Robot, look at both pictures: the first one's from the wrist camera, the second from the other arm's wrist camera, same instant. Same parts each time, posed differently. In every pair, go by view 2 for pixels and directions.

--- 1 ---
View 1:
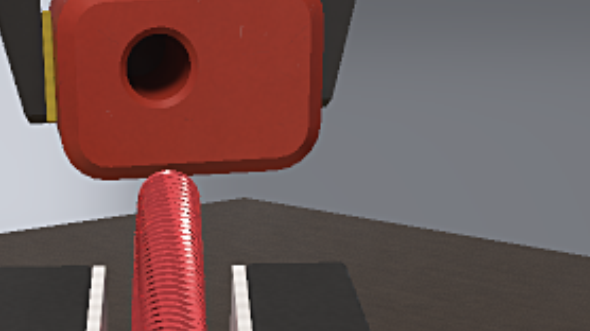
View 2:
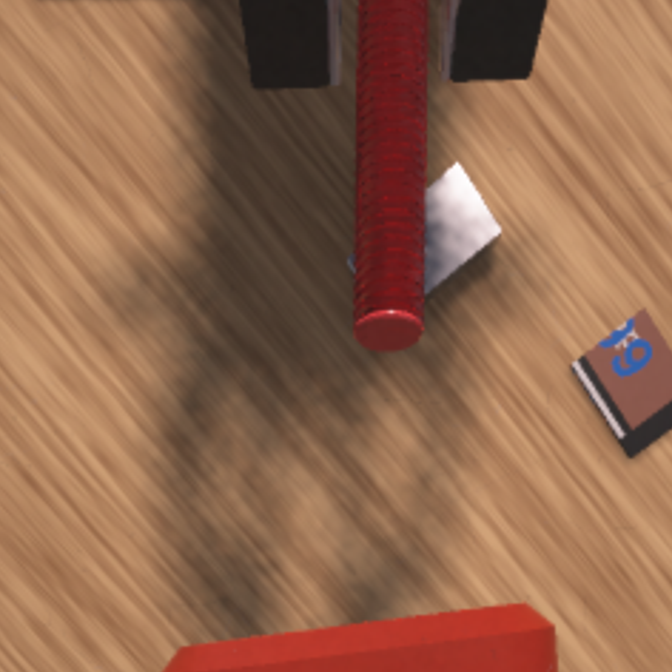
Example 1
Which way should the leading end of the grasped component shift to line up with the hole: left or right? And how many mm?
2.0 mm left
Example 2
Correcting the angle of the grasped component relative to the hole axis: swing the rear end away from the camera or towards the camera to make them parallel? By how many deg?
12.7 degrees towards
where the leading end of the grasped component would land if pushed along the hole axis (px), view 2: (417,615)
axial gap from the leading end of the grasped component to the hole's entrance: 30.5 mm

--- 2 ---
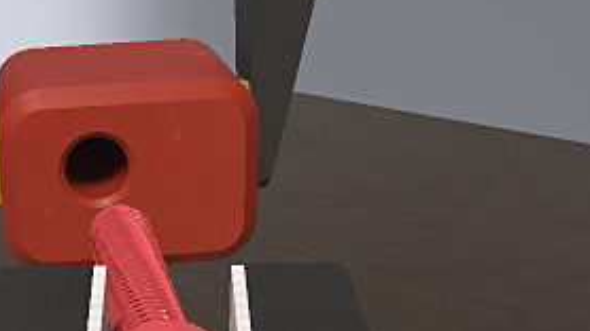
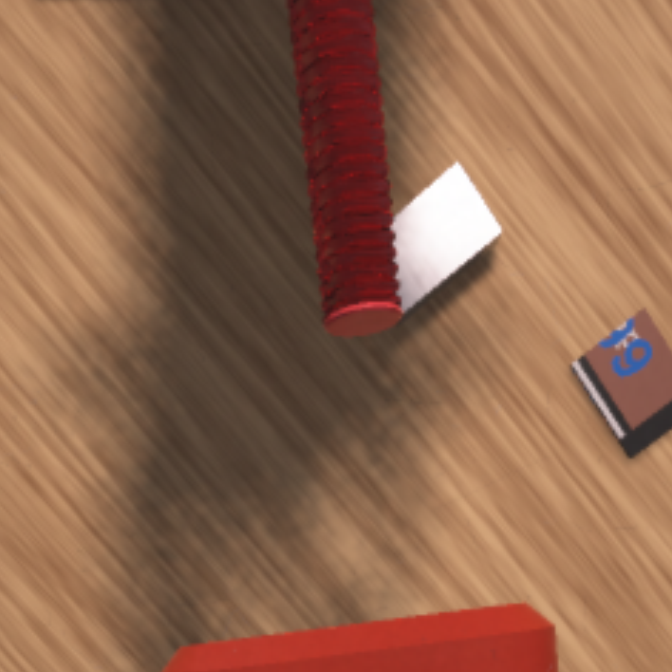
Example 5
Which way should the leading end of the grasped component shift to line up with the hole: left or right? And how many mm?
0.4 mm right
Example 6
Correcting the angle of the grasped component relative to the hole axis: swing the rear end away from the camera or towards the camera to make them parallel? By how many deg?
0.0 degrees
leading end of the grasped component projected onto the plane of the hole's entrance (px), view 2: (394,619)
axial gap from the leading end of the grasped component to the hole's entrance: 28.4 mm

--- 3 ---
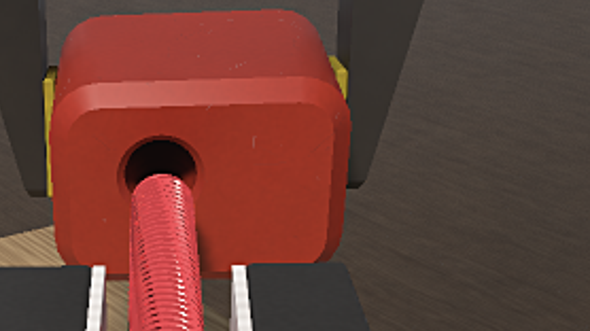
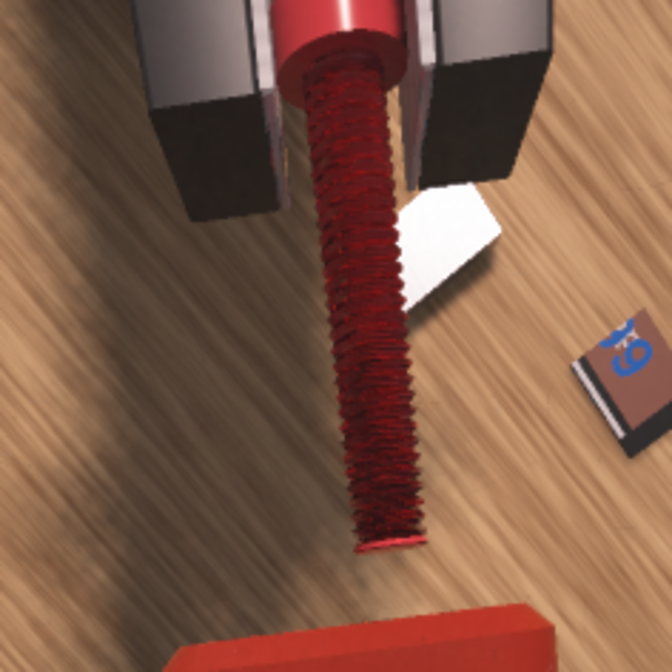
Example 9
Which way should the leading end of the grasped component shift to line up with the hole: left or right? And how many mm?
0.0 mm
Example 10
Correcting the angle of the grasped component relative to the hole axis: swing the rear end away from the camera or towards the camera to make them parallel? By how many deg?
0.0 degrees
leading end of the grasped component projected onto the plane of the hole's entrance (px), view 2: (398,618)
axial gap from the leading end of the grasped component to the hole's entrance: 6.9 mm

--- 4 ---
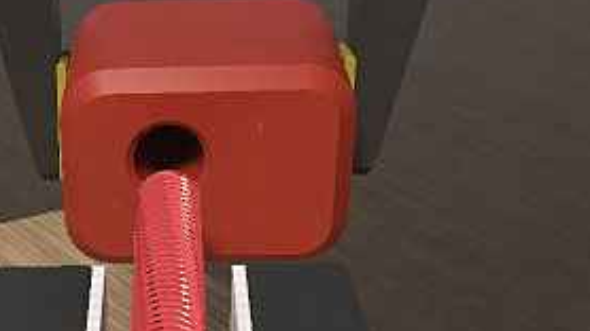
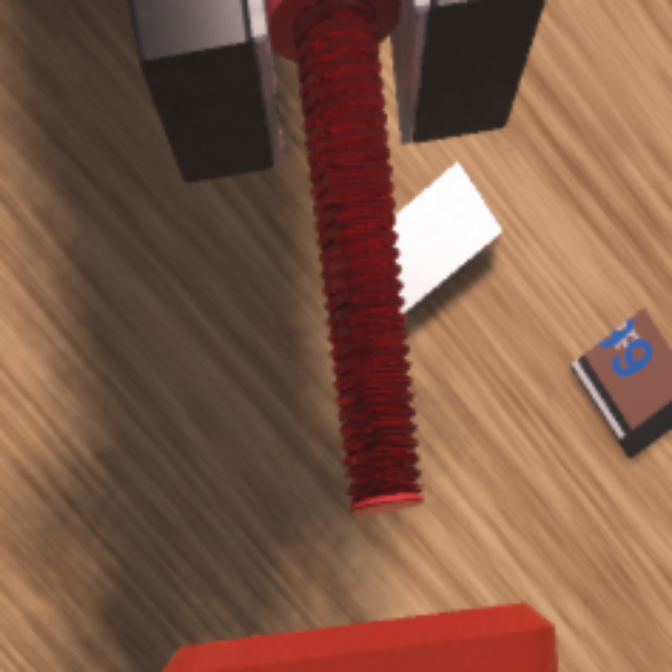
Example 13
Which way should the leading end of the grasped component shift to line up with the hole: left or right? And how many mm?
0.0 mm
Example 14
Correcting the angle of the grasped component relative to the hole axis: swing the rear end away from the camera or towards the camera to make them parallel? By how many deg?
0.1 degrees away
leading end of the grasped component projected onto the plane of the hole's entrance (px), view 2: (398,618)
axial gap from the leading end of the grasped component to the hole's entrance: 11.0 mm

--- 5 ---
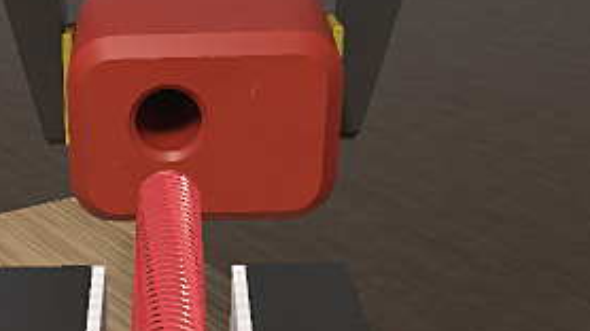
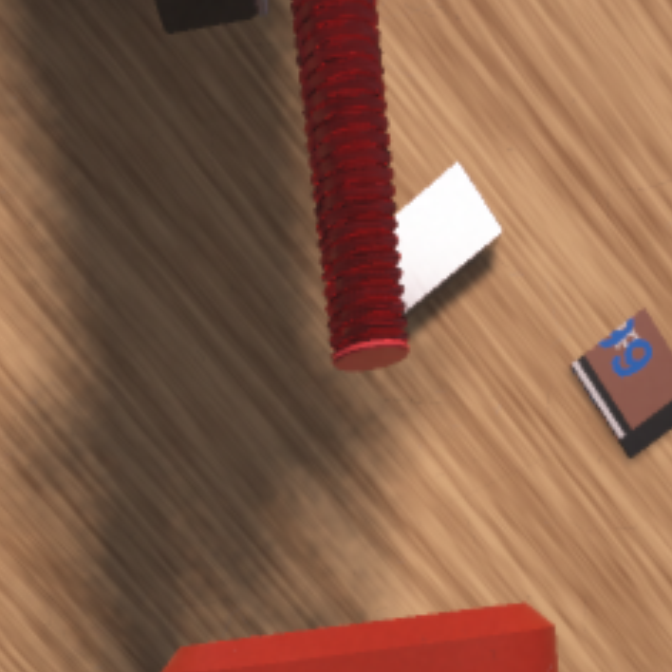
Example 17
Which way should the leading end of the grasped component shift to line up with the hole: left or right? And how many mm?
0.0 mm
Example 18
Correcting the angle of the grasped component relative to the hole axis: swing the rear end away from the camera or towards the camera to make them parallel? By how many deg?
0.0 degrees
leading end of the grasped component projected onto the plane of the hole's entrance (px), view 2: (398,618)
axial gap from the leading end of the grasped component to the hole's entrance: 25.1 mm

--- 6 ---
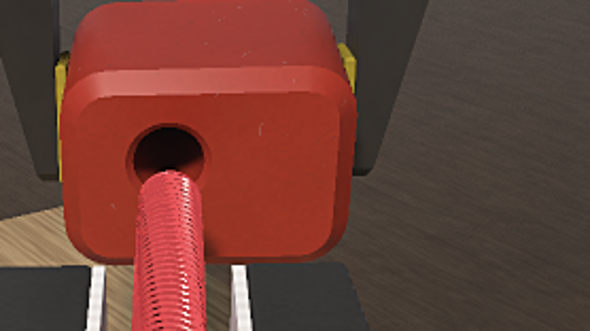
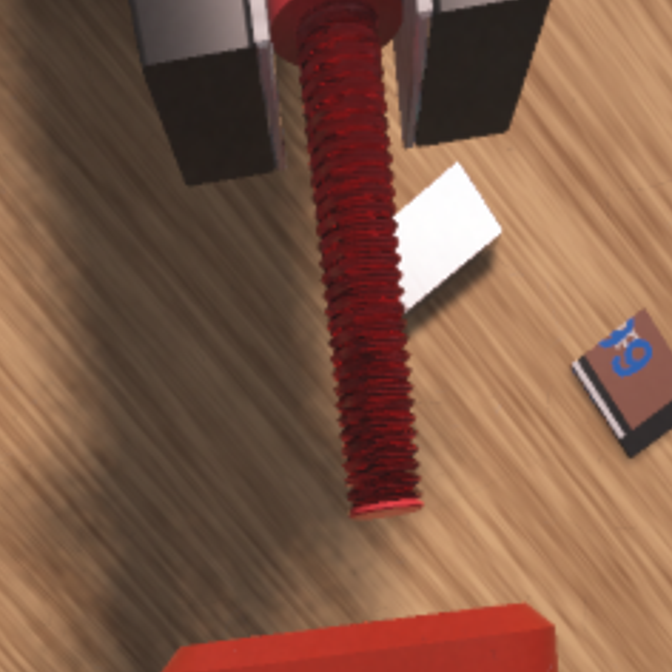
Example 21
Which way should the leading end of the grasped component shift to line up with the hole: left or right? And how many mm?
0.1 mm right
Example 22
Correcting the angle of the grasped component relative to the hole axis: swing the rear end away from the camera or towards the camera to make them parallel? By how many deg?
0.4 degrees away
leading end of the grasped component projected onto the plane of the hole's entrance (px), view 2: (397,618)
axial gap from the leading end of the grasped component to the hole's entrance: 10.5 mm
